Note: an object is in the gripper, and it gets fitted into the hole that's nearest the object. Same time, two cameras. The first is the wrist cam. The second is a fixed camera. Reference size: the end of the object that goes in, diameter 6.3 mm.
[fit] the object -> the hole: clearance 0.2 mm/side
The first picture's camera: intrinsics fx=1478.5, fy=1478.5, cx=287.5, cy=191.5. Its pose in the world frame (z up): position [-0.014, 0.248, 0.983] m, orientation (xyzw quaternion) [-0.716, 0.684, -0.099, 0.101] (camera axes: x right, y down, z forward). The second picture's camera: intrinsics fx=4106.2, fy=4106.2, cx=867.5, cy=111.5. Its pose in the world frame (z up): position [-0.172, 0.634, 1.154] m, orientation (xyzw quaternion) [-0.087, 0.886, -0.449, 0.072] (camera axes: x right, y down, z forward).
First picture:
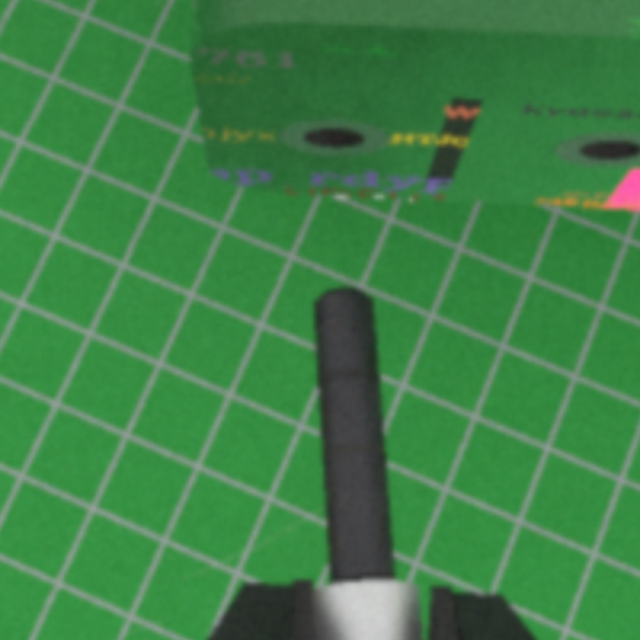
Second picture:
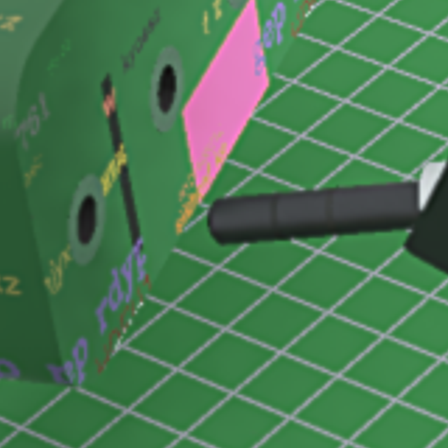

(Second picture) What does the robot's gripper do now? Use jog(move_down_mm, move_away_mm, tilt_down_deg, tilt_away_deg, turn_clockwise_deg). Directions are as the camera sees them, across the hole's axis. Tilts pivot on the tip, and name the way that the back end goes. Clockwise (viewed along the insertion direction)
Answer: jog(1.4, -0.8, 10, 1, 0)
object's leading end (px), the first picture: (342, 294)
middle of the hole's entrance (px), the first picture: (334, 137)
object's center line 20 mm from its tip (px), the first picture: (356, 486)
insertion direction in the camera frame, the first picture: [0.04, -0.96, 0.28]
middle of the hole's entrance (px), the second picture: (86, 219)
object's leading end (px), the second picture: (213, 222)
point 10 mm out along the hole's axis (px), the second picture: (158, 227)
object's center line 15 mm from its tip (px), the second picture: (322, 212)
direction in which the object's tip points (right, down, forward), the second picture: [-0.97, 0.09, 0.22]
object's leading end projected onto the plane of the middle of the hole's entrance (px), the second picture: (90, 209)
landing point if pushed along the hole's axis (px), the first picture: (348, 136)
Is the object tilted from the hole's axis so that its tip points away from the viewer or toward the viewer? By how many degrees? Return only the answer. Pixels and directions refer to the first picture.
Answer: away, 8°
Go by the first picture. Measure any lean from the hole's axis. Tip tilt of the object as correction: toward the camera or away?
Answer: As correction, the tip should be tilted 8° toward the camera.
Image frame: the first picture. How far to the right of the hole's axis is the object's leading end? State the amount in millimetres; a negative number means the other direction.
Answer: 1.5
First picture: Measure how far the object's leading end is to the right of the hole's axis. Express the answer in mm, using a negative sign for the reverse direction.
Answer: 1.5
